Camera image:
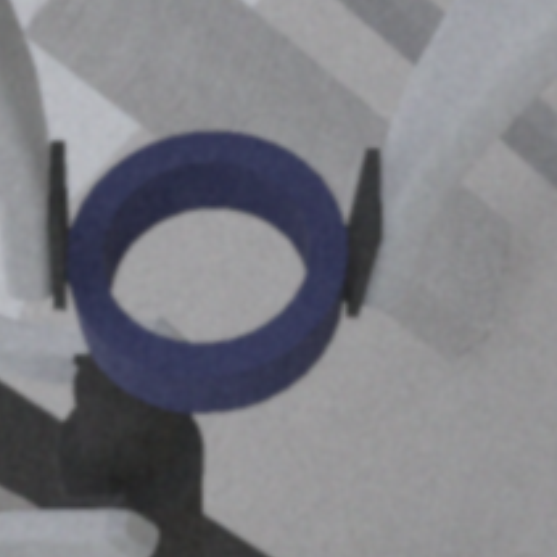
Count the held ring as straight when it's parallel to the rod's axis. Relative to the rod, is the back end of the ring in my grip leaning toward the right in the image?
No
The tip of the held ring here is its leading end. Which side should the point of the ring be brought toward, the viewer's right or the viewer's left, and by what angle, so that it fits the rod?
The viewer's left, 4°
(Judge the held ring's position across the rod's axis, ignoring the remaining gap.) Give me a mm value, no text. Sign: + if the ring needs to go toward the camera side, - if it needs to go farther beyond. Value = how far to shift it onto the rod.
-2.6
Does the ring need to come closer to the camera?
No.
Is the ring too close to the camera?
Yes.
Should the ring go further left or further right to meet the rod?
left
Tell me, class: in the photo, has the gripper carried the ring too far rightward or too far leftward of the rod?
It has carried it too far rightward.
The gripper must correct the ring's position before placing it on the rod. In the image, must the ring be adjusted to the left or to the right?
To the left
